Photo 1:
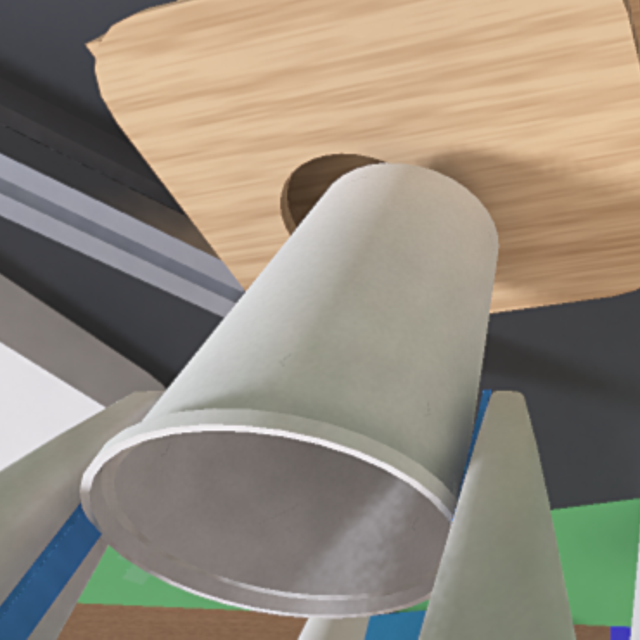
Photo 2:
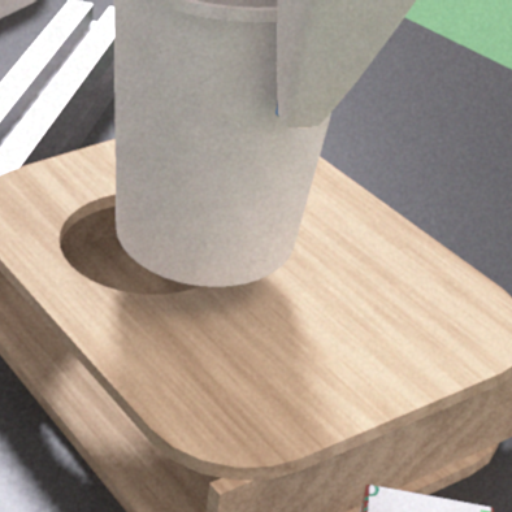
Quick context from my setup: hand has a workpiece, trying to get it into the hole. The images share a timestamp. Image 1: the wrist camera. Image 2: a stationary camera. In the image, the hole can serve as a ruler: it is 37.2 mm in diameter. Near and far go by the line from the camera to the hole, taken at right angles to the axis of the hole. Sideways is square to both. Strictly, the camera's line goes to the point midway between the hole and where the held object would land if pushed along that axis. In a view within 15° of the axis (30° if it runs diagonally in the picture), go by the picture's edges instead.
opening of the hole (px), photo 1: (366, 226)
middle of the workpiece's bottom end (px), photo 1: (409, 238)
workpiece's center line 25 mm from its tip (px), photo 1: (369, 331)
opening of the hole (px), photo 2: (147, 240)
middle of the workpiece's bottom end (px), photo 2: (205, 229)
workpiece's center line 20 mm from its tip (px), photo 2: (216, 144)
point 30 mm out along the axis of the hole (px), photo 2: (155, 115)
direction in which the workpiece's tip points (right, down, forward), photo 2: [0.01, 0.75, 0.66]
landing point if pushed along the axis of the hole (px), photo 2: (200, 275)
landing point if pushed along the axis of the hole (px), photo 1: (426, 204)
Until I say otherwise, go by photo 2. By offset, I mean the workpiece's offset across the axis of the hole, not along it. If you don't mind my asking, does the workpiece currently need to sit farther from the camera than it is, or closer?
farther
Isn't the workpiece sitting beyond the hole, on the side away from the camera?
No
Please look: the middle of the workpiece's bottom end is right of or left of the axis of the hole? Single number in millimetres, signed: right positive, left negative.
11.5
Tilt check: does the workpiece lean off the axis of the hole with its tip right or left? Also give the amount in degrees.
1° left
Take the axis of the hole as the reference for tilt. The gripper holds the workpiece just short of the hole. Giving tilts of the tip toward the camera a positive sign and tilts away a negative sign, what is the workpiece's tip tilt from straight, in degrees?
-2°
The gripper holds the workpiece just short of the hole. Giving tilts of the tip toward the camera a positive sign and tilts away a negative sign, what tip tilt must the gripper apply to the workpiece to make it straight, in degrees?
+2°
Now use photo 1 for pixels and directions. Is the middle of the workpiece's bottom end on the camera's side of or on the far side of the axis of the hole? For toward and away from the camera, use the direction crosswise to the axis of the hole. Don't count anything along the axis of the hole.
camera's side
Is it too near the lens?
Yes
